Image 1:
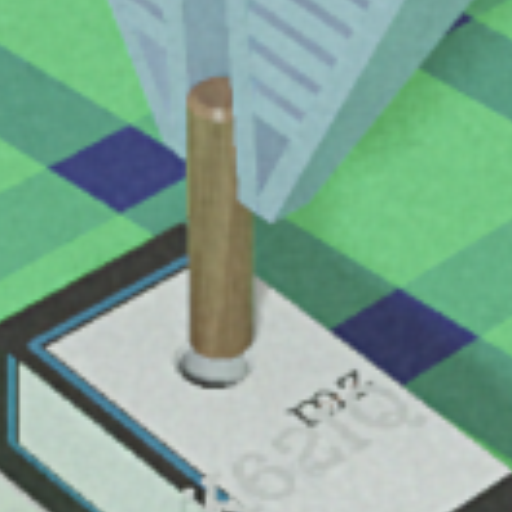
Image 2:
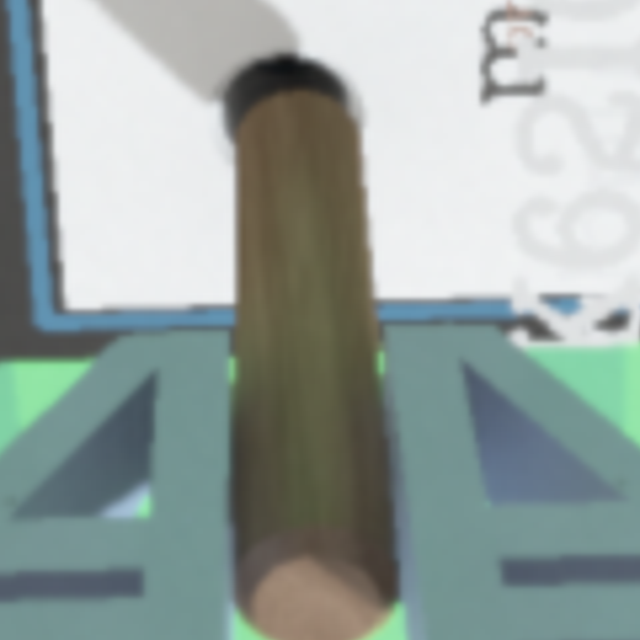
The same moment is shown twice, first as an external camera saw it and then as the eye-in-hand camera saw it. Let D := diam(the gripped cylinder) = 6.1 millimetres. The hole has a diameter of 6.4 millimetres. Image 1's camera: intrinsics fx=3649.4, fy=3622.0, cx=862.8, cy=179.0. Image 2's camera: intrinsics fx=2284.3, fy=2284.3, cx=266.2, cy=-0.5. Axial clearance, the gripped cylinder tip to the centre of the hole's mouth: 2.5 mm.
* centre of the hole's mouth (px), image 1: [213, 361]
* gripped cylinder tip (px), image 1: [221, 343]
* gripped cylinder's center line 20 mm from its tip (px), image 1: [220, 187]
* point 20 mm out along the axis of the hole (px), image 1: [221, 203]
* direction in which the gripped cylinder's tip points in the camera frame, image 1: [-0.11, 0.74, 0.66]
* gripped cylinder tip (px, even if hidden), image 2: [298, 138]
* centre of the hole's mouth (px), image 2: [286, 118]
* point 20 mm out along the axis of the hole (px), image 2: [297, 356]
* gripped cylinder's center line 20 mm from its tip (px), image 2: [309, 403]
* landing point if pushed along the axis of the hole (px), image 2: [297, 112]
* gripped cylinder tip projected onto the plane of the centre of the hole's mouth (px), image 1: [220, 362]

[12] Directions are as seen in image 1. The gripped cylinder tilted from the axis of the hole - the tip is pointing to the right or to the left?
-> right

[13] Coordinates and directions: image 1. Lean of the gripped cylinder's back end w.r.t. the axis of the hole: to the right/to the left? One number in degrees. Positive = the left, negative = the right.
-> 2

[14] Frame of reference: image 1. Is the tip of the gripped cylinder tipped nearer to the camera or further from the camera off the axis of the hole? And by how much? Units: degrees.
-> further, 1°

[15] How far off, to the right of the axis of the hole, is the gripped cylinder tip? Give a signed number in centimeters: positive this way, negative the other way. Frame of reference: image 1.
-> 0.06
